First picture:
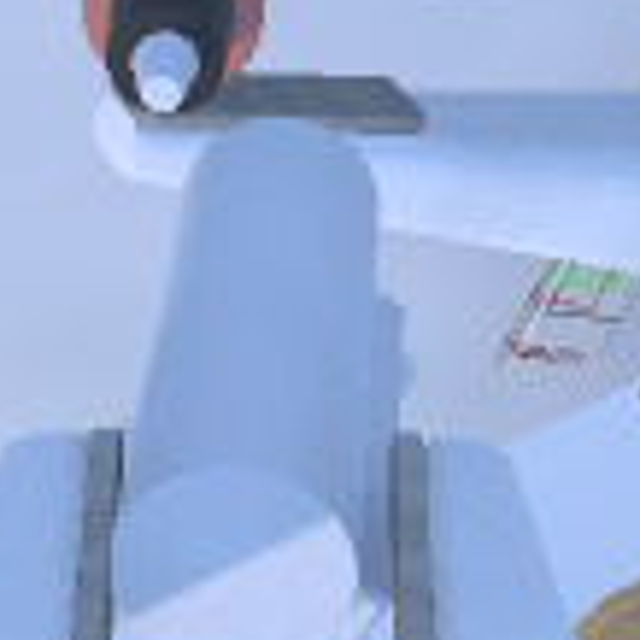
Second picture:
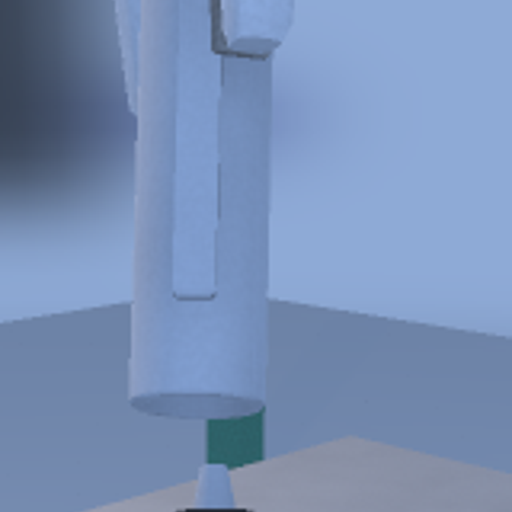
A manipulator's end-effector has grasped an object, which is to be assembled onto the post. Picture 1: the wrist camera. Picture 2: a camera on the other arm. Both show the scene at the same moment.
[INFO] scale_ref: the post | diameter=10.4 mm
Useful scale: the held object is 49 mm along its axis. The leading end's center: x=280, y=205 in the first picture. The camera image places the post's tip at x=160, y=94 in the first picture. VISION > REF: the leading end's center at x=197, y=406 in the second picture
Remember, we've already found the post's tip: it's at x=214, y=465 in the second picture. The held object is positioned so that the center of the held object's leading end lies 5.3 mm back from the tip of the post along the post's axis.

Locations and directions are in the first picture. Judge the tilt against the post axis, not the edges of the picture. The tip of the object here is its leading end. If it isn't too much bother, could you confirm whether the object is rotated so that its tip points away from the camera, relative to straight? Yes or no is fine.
Yes

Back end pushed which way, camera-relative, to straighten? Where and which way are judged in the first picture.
Away from the camera.
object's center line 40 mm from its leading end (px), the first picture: x=242, y=491
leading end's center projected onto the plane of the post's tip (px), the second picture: x=197, y=454

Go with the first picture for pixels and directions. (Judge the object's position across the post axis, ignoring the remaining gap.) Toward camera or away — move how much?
5.6 mm toward the camera.

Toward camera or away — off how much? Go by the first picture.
5.6 mm away from the camera.
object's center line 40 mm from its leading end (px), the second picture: x=205, y=57
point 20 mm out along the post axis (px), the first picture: x=141, y=224

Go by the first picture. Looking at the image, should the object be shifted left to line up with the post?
Yes

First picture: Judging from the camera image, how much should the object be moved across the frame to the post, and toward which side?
10.0 mm toward the left

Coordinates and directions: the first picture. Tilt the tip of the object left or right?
Left

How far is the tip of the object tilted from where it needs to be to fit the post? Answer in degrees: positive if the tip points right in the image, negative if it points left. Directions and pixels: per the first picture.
+2°
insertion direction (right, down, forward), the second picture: [0.00, 1.00, -0.04]
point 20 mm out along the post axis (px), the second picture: x=213, y=297
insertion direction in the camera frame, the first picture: [0.04, -0.56, 0.83]
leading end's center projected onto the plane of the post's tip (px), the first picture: x=282, y=171

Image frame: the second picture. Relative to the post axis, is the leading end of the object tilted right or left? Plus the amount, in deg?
left, 2 degrees

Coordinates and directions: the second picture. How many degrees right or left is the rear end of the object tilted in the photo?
2° right.
